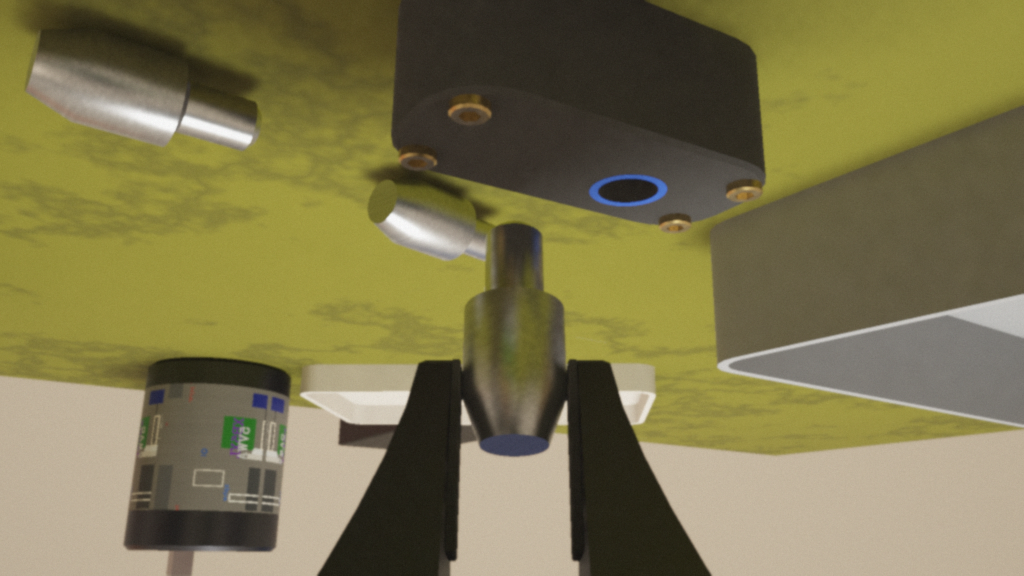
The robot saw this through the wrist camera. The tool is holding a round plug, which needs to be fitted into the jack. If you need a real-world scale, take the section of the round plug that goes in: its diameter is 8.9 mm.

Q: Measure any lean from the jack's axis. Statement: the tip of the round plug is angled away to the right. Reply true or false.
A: false
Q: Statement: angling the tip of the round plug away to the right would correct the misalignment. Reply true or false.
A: true
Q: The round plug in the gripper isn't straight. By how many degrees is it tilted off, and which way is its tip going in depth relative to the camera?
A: 11.7°, tip away from the camera
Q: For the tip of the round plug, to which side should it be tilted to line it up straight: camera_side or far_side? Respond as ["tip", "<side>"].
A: ["tip", "camera_side"]
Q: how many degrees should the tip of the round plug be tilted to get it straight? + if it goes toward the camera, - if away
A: +11.7°
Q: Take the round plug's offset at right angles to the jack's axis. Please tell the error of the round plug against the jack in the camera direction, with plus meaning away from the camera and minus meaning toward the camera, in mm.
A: -2.5 mm
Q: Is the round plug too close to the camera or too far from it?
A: Too close
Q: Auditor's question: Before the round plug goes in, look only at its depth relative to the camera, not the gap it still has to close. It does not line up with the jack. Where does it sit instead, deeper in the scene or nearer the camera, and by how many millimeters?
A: Nearer the camera, 2.5 mm
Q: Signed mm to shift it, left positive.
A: -18.0 mm
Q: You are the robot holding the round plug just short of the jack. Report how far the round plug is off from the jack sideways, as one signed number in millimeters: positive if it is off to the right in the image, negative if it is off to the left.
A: -18.0 mm
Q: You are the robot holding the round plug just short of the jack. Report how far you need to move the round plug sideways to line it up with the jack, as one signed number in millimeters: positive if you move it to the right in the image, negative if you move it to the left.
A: +18.0 mm
